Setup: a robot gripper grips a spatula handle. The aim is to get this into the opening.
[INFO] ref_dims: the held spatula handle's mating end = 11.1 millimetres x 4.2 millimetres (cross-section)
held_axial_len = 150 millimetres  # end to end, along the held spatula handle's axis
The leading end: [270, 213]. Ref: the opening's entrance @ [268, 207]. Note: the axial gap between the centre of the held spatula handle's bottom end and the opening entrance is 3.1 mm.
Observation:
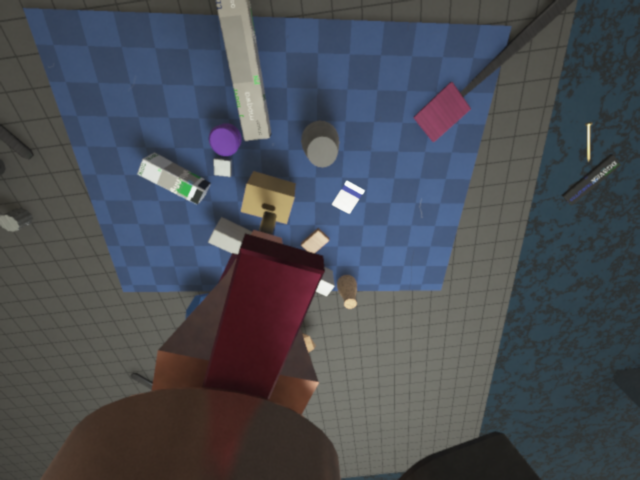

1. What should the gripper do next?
Swing the spatula handle's tail end 11° farther from the camera, pivoting on its leading end. Move the spatula handle 2.8 mm left and 3.7 mm closer to the camera. Then guide it straight in.
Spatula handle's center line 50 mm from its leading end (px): [267, 229]
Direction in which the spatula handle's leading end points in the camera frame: [-0.11, -0.31, 0.95]
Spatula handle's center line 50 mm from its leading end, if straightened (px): [263, 241]
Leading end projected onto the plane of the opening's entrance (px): [270, 211]
